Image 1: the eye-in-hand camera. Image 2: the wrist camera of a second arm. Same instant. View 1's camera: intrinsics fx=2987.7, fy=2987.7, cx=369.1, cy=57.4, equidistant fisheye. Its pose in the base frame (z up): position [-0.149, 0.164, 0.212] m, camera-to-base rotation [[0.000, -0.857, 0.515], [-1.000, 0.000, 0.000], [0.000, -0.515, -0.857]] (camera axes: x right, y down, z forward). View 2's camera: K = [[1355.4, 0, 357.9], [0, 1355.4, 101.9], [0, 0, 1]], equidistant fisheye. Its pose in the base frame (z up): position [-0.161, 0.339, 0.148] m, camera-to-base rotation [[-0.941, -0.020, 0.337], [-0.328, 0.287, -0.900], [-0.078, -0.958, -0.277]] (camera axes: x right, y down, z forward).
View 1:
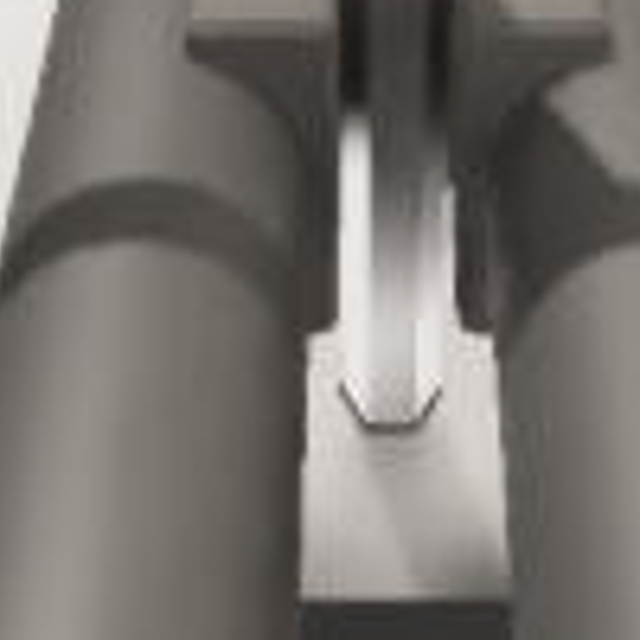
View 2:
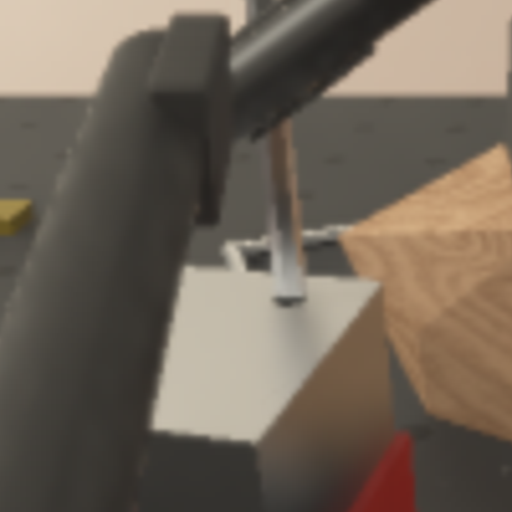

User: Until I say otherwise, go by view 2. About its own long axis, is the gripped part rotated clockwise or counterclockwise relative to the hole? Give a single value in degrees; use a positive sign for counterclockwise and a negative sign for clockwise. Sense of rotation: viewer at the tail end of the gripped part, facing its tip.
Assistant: 0

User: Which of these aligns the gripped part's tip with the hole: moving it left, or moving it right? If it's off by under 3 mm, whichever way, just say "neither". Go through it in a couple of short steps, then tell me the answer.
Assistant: Tip at [291, 293], hole at [289, 299]
Gap along the axis ≈ 1.1 mm
Pushed straight in, it lands at [291, 299]
Its miss has a component of 2.1 px right
Scale that way ≈ 6.39 px/mm
Offset = 2.1 / 6.39 = 0.3 mm
Answer: neither
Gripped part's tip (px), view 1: [390, 388]
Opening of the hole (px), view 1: [390, 391]
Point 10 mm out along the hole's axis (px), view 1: [392, 311]
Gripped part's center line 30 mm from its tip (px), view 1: [395, 116]
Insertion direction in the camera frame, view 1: [0.00, 0.51, 0.86]
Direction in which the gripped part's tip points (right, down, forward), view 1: [0.00, 0.51, 0.86]
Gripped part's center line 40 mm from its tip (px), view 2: [266, 44]
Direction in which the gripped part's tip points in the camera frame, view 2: [0.08, 0.96, 0.28]
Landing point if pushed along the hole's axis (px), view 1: [390, 397]

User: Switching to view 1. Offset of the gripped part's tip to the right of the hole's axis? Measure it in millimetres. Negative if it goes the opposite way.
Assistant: 0.0

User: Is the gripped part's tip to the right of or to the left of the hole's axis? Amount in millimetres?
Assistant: 0.0 mm
